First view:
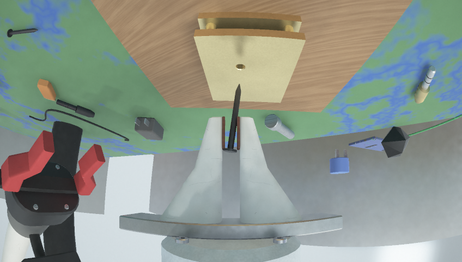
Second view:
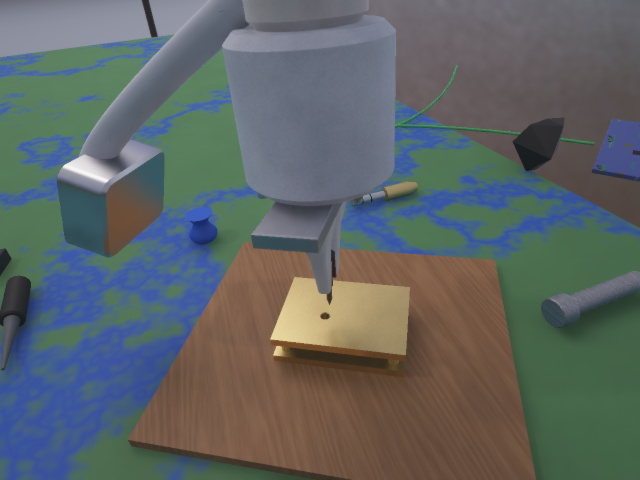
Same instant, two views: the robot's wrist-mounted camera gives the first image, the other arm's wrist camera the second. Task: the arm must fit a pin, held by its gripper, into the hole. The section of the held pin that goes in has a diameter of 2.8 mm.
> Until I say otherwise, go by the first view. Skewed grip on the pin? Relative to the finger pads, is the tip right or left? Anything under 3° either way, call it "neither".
right
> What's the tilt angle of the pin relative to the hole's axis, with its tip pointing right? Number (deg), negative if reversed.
5
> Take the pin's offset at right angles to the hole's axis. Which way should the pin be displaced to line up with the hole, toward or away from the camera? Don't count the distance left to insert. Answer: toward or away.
toward
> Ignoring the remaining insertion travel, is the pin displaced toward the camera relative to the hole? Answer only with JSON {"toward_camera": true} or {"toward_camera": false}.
{"toward_camera": false}
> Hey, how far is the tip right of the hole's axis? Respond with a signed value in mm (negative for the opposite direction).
0
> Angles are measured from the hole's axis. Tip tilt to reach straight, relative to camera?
3° away from the camera.
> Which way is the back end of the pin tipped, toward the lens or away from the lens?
Away from the lens
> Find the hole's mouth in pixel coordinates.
(240, 67)
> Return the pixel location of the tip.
(239, 83)
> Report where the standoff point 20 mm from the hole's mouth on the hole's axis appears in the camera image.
(238, 102)
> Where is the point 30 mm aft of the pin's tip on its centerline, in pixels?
(231, 143)
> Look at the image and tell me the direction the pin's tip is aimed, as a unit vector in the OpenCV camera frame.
[0.14, -0.96, 0.23]
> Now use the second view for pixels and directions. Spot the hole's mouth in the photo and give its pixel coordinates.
(325, 315)
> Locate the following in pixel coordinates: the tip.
(329, 304)
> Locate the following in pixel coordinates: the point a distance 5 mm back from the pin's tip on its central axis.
(329, 297)
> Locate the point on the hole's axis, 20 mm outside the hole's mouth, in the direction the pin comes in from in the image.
(322, 285)
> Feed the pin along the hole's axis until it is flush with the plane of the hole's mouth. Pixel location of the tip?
(330, 316)
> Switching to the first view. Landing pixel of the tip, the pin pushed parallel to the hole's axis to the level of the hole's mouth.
(239, 70)
